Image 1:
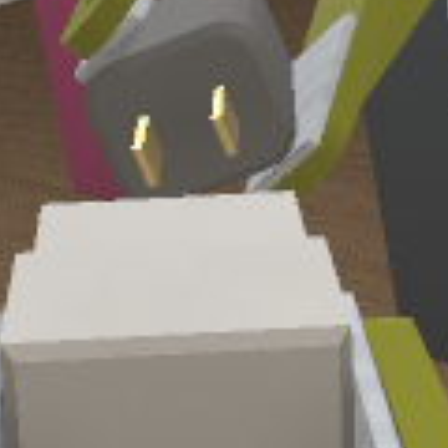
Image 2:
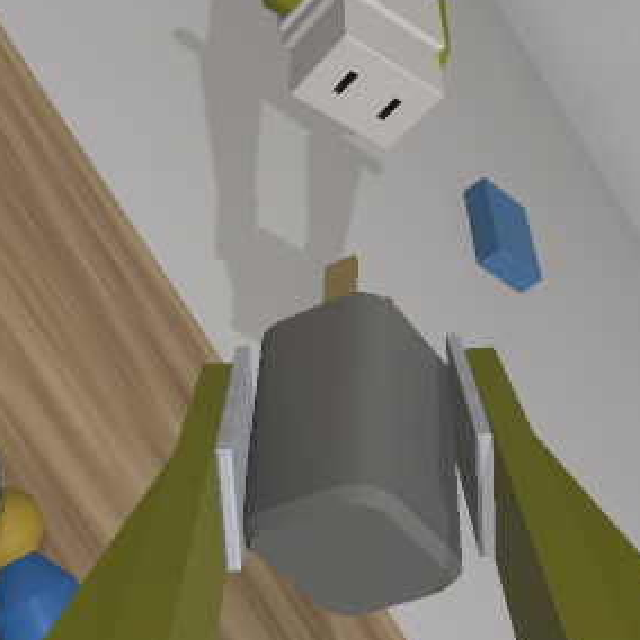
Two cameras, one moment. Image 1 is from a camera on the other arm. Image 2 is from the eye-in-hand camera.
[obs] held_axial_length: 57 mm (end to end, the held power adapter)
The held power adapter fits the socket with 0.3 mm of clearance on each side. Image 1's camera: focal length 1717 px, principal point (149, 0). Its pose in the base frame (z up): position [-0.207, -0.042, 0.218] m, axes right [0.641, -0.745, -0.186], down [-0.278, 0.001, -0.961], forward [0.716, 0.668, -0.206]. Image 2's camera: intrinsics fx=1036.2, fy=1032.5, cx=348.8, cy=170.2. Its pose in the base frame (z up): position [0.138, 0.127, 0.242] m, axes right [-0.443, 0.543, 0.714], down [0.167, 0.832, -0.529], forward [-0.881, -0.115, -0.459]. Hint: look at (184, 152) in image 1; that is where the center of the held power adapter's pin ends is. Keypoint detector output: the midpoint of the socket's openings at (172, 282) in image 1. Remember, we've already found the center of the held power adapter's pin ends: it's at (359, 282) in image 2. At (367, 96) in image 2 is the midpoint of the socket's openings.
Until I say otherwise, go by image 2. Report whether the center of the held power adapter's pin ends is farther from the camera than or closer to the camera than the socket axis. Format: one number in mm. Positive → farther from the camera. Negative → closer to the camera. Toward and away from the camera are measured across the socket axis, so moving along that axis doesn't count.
0
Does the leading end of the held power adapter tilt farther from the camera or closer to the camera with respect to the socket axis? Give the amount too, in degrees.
Farther, 3°
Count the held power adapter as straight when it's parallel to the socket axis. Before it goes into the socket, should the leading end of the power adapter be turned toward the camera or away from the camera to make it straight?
toward
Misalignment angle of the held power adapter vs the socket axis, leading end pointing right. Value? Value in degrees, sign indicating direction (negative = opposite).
3
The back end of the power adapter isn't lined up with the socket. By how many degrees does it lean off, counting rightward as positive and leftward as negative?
-3°
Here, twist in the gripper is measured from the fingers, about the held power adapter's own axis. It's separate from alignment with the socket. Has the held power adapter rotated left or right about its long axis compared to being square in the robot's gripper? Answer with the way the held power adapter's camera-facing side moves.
Left
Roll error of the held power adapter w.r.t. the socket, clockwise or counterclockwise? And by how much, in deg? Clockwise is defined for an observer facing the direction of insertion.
Clockwise, 20°
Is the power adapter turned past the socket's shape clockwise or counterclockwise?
clockwise
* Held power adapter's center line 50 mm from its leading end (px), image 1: (196, 65)
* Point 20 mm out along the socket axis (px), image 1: (169, 222)
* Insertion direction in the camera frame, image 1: [0.01, 0.22, -0.98]
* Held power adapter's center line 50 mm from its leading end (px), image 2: (353, 522)
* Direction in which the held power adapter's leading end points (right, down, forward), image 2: [0.03, -0.64, 0.77]
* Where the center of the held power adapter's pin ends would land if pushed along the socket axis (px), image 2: (350, 97)
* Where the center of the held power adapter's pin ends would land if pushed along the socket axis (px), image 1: (198, 301)
